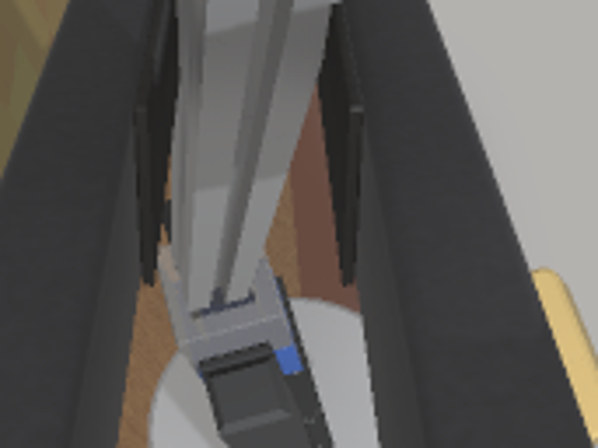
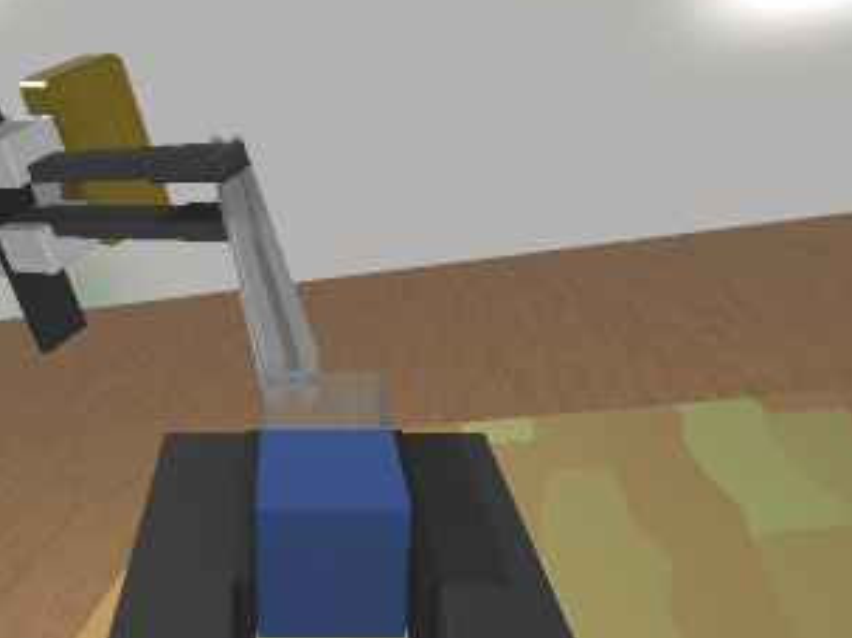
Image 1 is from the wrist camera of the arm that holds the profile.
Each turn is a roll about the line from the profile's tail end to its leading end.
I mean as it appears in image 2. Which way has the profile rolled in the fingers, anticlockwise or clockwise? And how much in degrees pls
clockwise, 15°
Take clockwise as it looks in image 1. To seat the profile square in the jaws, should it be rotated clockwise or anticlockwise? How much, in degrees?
clockwise, 15°
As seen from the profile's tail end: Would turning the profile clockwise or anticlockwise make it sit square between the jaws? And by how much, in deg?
clockwise, 15°
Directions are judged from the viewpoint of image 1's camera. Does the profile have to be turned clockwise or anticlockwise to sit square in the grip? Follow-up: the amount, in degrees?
clockwise, 15°
